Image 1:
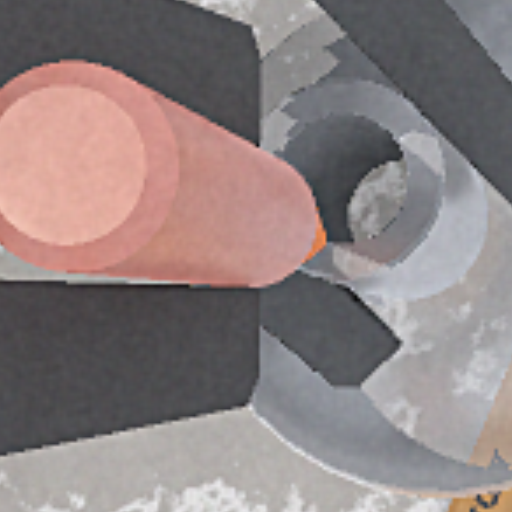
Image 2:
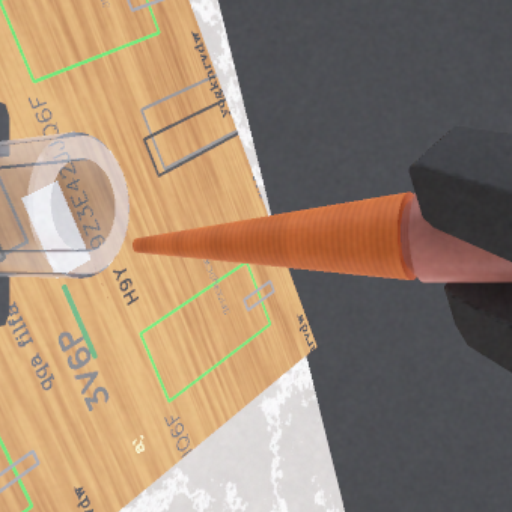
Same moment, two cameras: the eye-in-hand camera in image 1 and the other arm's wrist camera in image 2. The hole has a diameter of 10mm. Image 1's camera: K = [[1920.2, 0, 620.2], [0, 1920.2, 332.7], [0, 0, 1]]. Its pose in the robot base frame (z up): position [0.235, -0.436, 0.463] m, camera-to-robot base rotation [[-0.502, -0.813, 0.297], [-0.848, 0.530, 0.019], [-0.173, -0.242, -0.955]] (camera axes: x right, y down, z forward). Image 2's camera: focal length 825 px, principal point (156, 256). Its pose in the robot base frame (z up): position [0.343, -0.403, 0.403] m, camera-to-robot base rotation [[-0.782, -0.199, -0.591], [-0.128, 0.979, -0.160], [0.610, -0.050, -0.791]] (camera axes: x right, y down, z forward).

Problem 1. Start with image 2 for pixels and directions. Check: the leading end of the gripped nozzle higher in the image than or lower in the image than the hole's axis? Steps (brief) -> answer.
Leading end at (136, 245), hole at (84, 205)
Gap along the axis ≈ 4.8 mm
Pushed straight in, it lands at (103, 245)
Its miss has a component of 40.9 px toward the bottom of the picture
Scale that way ≈ 9.31 px/mm
Offset = 40.9 / 9.31 = 4.4 mm
So: Lower
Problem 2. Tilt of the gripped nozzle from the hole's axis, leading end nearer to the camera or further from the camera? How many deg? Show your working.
Leading end at (136, 245)
20 mm back along its center line: (314, 239)
If it were straight, that would be at (307, 243)
The difference has a component of 8.4 px further from the camera
At about 5.21 px/mm, that's 8.4 / 5.21 = 1.6 mm
Its tail end leans asin(1.6 / 20) = 5° that way, so its leading end points nearer to the camera
So: 5° nearer
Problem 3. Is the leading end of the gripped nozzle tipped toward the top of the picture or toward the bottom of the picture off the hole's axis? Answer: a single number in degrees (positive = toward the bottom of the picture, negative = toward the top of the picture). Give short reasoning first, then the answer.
Leading end at (136, 245)
20 mm back along its center line: (314, 239)
If it were straight, that would be at (307, 243)
The difference has a component of 3.9 px toward the top of the picture
At about 10.98 px/mm, that's 3.9 / 10.98 = 0.4 mm
Its tail end leans asin(0.4 / 20) = 1° that way, so its leading end points toward the bottom of the picture
So: 1
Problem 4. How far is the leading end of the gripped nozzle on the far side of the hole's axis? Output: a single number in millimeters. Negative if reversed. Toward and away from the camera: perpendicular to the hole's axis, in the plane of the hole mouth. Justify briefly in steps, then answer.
Image 2: leading end at (136, 245), hole at (84, 205)
Image 1: leading end at (316, 239), hole at (342, 178)
Let g be the gap along the axis, d the offset away from image 2's camera, and s the offset downward in image 2
s ≈ 4.4 mm
In image 2 it looks 5.2 mm out along the axis: 0.73 g + 0.68 d - 0.02 s = 5.2
In image 1 it looks -0.7 mm out along the axis: 0.22 g - 0.95 d + 0.21 s = -0.7
Solving: g = 4.6 mm, d = 2.8 mm
So: 2.8
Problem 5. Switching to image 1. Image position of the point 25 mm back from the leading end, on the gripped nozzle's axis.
(262, 223)
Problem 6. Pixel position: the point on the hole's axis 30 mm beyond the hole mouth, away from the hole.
(249, 122)
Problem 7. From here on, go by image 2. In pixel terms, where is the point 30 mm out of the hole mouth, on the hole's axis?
(346, 191)
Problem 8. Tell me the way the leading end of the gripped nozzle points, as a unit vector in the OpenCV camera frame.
[-0.83, 0.02, 0.56]
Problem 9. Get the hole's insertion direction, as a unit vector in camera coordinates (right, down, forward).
[-0.78, 0.00, 0.62]
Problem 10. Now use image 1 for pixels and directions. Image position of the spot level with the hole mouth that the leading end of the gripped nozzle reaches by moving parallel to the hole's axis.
(329, 245)
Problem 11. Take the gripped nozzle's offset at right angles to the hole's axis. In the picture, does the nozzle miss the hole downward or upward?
It misses downward in the picture.
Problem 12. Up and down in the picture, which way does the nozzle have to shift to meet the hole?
Up
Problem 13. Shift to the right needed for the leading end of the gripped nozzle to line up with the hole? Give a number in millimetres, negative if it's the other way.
1.0
